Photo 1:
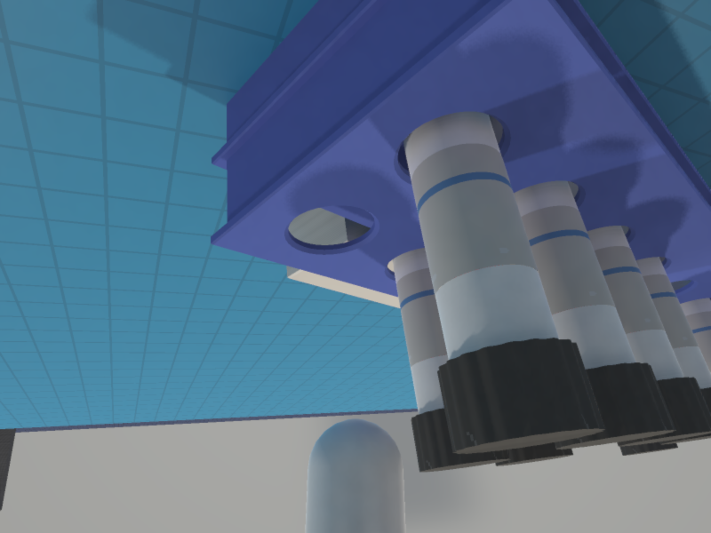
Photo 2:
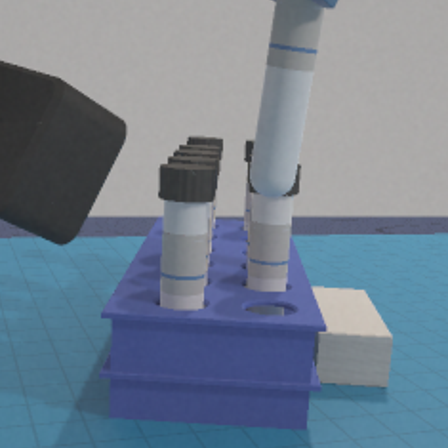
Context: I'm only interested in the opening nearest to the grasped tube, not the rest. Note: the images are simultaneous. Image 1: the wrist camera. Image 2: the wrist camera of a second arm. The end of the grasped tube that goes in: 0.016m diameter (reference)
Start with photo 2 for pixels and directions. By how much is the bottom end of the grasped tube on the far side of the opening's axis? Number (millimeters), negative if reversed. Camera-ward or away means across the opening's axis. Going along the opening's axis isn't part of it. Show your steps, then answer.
Photo 2: leading end at (269, 196), opening at (270, 307)
Photo 1: leading end at (355, 420), opening at (332, 232)
Let g be the gap along the axis, d the offset away from photo 2's camera, and s the offset to the right in photo 2
s ≈ -3.3 mm
In photo 2 it looks 38.7 mm out along the axis: 0.96 g + 0.27 d = 38.7
In photo 1 it looks 0.2 mm across the axis (right is positive): 0.67 d - 0.75 s = 0.2
Solving: g = 41.3 mm, d = -3.4 mm
So: -3.4

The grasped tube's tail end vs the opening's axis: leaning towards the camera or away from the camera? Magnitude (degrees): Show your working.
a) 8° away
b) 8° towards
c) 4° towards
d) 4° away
If it were straight, the grasped tube would be seen about 82° from end-on
It's seen about 78° from end-on
Its tail end leans 82 - 78 = 4° towards the camera, so its leading end points away from the camera
So: c
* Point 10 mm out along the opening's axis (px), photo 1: (337, 272)
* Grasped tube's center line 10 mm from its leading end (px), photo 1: (355, 482)
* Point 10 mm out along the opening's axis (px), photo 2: (272, 280)
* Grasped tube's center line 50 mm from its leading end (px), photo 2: (292, 50)
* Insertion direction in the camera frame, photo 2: [-0.06, 0.97, 0.23]
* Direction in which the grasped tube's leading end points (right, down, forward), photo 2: [-0.14, 0.94, 0.31]
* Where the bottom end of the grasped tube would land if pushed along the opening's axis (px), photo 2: (260, 309)
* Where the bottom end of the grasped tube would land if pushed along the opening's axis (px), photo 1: (332, 220)

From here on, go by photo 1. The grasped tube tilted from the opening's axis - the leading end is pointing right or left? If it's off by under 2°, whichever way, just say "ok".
Right
